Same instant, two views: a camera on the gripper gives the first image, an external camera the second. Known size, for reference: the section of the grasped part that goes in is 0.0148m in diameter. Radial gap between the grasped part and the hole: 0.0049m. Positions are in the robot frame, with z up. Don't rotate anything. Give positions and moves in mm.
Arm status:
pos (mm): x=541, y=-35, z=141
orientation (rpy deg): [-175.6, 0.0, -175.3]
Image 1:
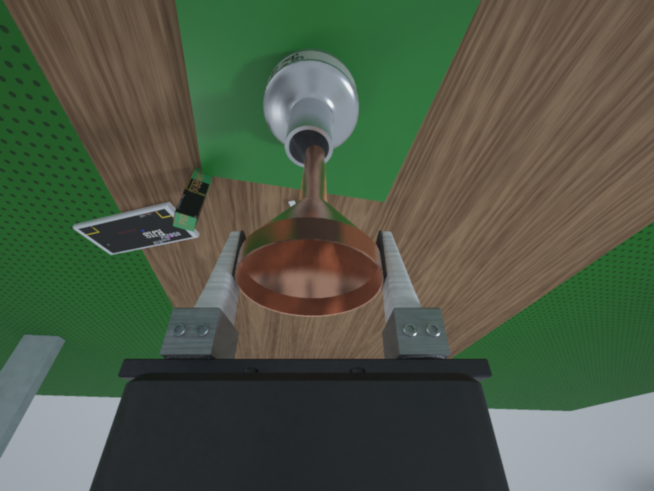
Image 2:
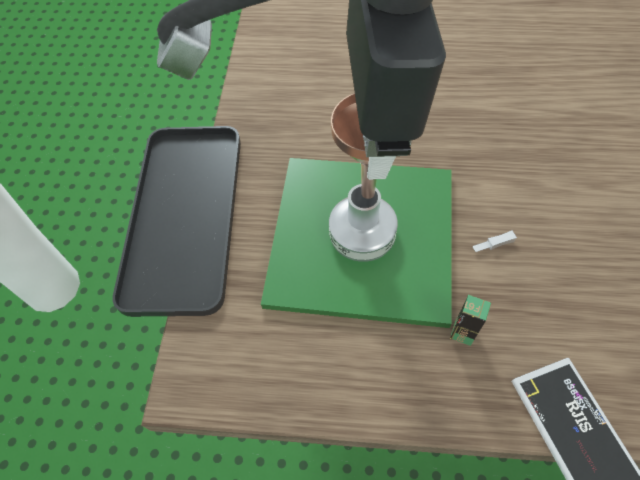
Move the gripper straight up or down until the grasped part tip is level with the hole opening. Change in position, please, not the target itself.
x=0, y=0, z=0
